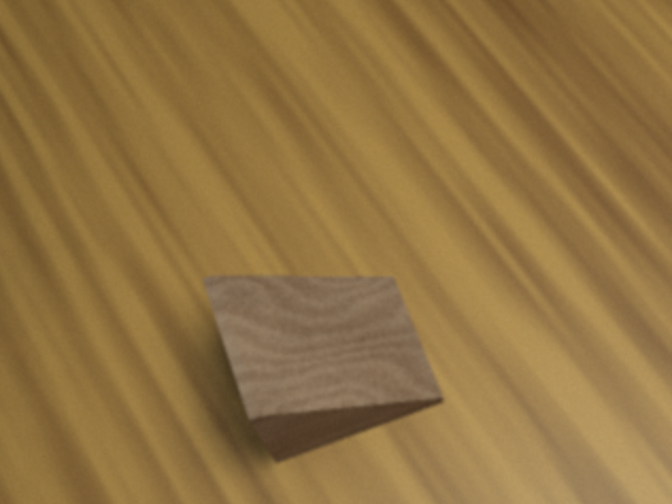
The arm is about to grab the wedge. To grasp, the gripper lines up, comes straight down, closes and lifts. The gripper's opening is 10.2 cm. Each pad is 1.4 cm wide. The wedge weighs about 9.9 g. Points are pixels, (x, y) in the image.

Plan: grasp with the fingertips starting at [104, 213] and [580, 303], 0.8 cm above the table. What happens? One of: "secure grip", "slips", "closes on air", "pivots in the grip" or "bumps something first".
slips
